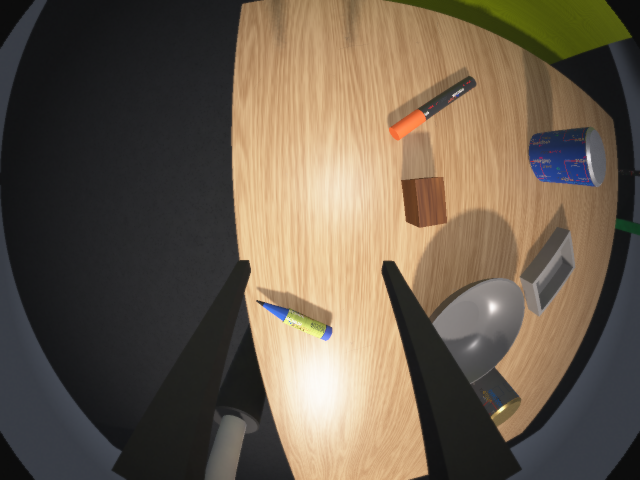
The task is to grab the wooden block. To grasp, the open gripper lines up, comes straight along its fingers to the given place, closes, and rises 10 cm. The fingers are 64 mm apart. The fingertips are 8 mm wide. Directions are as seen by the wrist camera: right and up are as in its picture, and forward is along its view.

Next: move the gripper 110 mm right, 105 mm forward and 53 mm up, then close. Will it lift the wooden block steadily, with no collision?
Yes

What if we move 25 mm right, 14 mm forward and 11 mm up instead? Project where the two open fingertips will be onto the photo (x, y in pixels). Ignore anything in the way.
(302, 241) and (416, 241)

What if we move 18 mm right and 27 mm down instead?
(287, 319) and (413, 315)

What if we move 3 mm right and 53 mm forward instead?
(276, 257) and (366, 257)

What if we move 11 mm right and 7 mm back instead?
(269, 267) and (408, 266)

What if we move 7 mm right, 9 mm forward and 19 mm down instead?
(269, 299) and (389, 298)

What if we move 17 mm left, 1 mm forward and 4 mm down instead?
(219, 271) and (347, 273)

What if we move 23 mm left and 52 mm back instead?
(138, 278) and (348, 289)

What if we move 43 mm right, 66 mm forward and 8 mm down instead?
(332, 266) and (411, 265)
